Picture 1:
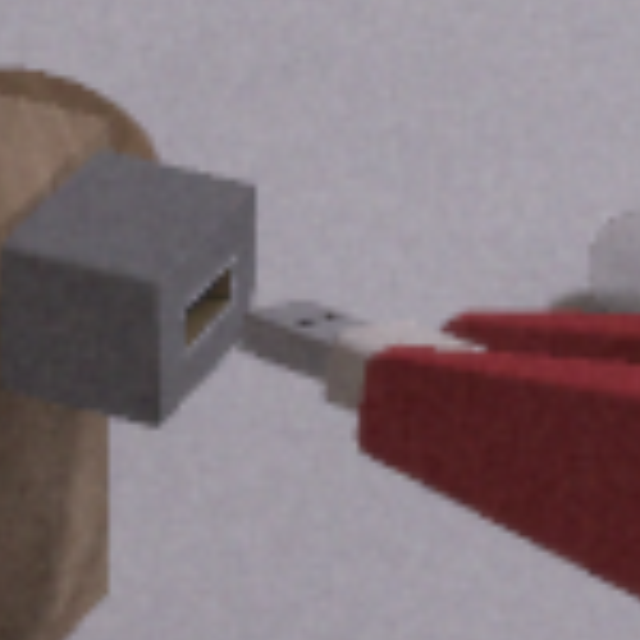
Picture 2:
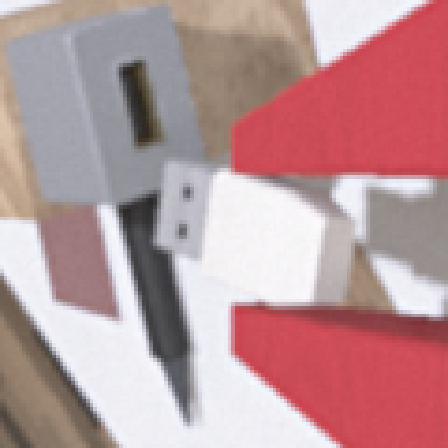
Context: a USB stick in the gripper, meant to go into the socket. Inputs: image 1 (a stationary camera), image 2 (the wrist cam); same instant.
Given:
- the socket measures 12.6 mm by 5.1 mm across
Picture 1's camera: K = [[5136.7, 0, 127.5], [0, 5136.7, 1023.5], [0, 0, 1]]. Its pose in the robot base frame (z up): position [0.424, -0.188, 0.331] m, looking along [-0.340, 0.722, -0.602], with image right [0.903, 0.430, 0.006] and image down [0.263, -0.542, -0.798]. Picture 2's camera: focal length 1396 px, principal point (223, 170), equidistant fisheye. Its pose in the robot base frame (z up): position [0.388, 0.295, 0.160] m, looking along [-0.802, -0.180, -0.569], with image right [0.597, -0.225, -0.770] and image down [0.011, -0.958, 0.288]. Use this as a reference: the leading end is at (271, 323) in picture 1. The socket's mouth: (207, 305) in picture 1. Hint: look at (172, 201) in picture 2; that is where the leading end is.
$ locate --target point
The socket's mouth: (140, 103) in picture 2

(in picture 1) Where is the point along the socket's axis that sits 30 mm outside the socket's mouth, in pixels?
(458, 365)
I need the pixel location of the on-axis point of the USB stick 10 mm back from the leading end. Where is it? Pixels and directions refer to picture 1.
(347, 353)
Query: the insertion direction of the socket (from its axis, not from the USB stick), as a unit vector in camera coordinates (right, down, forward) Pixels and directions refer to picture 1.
[-0.90, -0.26, 0.34]
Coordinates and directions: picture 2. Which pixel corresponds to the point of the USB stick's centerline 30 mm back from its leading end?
(324, 257)
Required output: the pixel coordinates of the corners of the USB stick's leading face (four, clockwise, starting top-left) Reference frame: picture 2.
(165, 158), (190, 158), (179, 243), (153, 244)
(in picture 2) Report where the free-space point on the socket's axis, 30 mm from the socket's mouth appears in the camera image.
(269, 97)
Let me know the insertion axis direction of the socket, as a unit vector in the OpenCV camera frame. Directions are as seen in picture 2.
[-0.60, -0.01, 0.80]
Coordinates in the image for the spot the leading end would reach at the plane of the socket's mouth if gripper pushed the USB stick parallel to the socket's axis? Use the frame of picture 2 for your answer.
(121, 199)
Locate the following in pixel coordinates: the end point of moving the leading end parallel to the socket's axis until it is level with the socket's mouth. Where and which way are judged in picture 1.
(161, 297)
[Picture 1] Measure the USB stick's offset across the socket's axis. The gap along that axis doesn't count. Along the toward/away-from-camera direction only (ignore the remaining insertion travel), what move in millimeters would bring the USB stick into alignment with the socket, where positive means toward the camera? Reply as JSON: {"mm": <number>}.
{"mm": -14.2}
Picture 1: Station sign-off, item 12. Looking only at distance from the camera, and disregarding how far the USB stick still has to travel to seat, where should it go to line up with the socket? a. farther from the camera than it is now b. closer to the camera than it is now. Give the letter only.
a
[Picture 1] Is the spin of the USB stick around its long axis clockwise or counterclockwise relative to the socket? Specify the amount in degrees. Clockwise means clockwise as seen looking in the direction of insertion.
Clockwise, 17 deg
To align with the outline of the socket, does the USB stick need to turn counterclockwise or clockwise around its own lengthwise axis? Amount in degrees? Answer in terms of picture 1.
Counterclockwise, 17 deg
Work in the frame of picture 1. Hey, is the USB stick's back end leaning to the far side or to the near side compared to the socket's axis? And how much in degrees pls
Near side, 10 deg
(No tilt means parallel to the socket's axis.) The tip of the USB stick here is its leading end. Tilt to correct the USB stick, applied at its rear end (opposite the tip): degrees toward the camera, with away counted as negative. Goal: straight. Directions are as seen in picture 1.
-10°
